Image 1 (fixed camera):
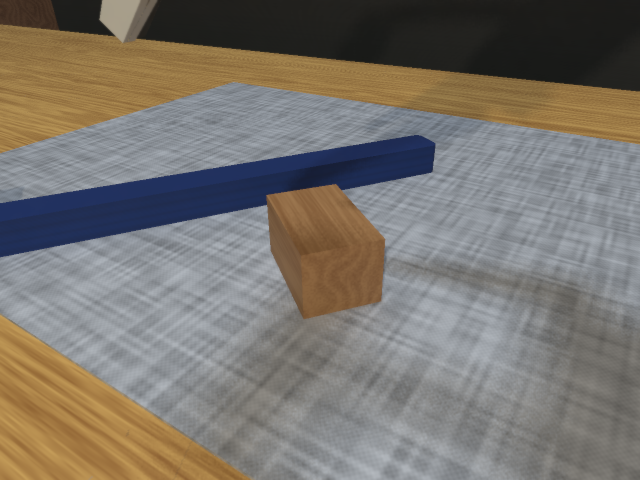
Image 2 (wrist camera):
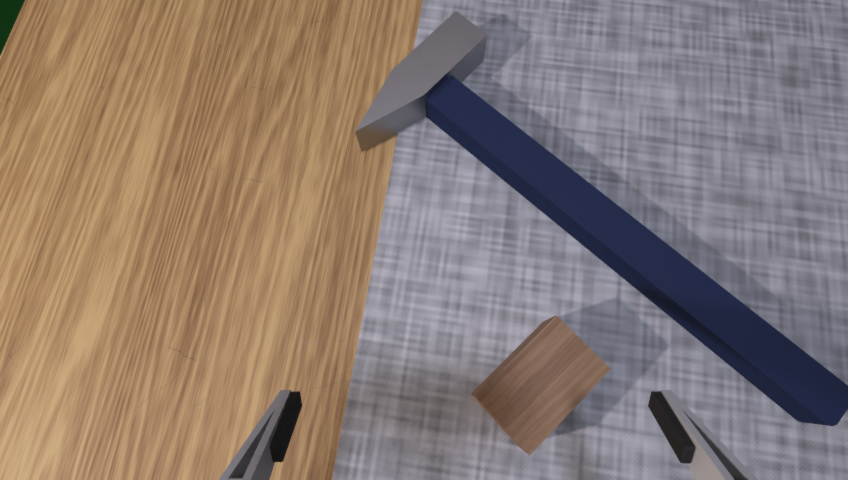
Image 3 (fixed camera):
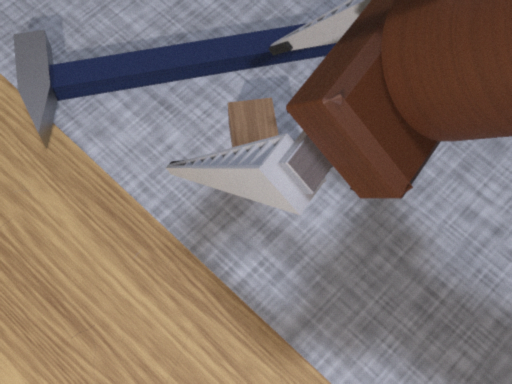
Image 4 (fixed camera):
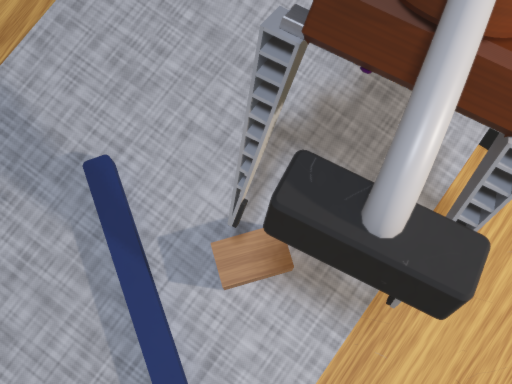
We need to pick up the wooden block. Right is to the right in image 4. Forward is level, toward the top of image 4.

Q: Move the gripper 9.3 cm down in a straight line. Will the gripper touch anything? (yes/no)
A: yes
